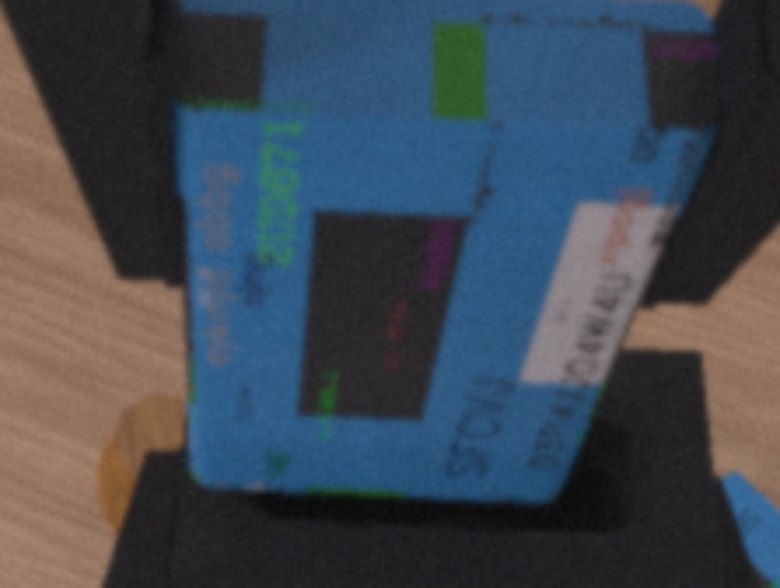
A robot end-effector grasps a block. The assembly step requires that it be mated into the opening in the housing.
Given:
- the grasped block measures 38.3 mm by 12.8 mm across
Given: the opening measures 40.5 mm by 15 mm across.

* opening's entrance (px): (447, 457)
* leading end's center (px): (375, 443)
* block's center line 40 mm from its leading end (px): (432, 126)
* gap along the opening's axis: 3.0 mm
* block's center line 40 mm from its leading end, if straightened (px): (432, 126)
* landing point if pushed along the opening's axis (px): (372, 460)
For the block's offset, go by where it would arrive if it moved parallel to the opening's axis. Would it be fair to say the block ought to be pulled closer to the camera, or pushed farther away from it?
pushed
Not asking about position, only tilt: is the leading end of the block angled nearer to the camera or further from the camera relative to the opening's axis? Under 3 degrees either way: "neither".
neither
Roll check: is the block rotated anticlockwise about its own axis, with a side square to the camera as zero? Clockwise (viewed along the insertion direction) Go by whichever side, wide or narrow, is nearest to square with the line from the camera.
yes
